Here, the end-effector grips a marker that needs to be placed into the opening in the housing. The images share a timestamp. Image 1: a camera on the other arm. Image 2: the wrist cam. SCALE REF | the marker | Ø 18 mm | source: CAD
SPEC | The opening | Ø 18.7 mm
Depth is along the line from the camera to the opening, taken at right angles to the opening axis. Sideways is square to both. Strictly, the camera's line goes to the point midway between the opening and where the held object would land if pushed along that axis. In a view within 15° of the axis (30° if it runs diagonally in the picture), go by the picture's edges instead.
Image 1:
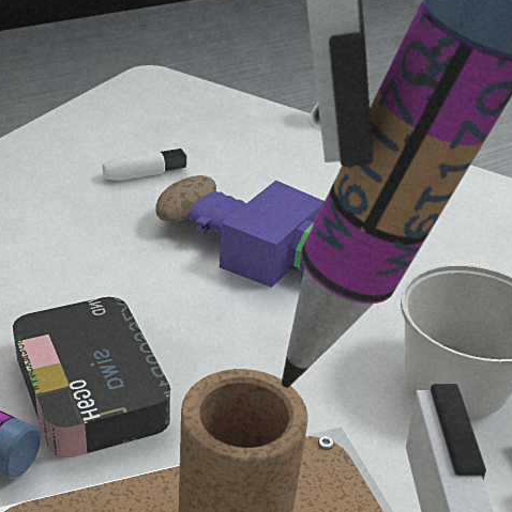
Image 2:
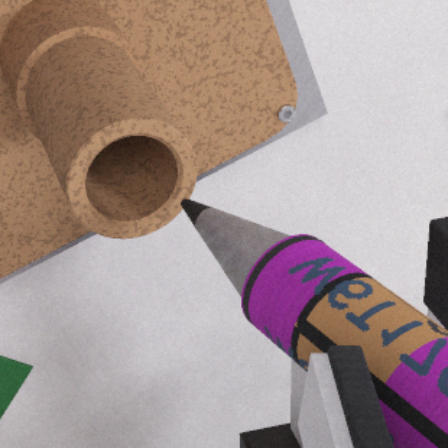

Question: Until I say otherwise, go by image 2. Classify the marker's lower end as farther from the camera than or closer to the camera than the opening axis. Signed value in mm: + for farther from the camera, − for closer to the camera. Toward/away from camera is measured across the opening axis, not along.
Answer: 4
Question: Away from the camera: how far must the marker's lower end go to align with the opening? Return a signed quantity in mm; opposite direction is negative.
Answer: -4
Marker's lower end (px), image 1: (285, 384)
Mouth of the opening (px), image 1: (244, 411)
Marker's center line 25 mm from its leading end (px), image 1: (334, 293)
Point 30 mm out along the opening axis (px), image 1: (255, 298)
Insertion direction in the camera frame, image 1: [-0.04, 0.77, 0.64]
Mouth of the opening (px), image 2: (133, 181)
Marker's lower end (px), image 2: (184, 202)
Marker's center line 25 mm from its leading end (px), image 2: (264, 265)
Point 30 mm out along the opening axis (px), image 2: (178, 261)
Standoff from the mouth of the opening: 9 mm
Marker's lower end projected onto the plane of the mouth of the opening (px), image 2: (170, 180)
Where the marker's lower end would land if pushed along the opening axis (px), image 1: (281, 416)
